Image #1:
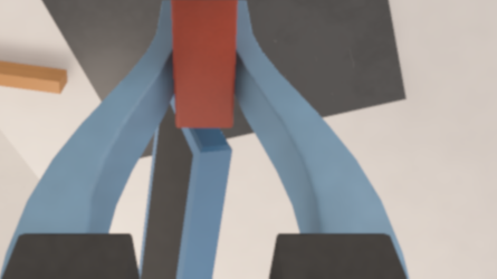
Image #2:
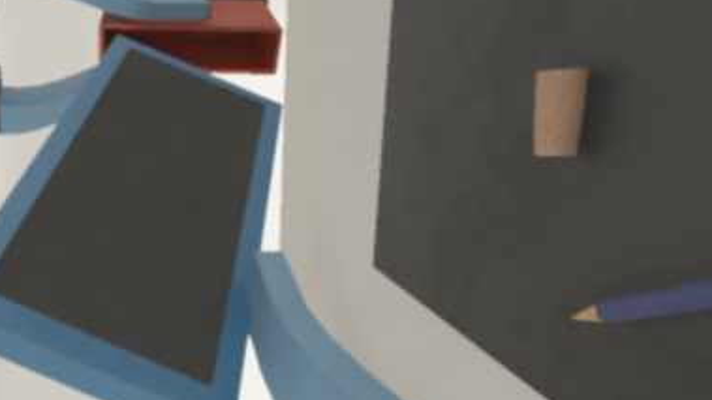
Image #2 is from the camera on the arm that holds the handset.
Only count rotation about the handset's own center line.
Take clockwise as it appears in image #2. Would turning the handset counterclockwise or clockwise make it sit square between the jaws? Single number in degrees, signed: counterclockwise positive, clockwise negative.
+16
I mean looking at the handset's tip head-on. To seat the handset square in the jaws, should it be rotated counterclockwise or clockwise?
Clockwise
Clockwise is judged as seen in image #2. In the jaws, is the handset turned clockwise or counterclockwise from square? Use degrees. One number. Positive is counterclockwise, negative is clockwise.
-16
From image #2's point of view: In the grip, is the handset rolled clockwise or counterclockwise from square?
Clockwise
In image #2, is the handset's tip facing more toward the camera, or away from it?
Away
